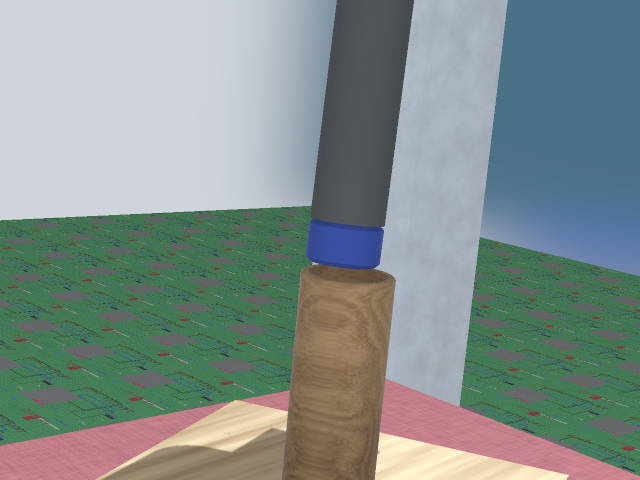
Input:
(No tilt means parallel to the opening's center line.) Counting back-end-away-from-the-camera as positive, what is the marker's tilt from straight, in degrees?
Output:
4 degrees
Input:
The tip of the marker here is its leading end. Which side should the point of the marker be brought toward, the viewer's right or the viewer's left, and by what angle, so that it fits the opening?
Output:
The viewer's right, 2°
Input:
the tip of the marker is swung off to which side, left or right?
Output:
left
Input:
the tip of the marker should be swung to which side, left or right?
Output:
right
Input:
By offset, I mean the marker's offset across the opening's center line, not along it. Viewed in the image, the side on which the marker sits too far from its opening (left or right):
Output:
Left
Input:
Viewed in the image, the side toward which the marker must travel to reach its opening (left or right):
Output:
Right
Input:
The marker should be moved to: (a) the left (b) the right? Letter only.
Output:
b
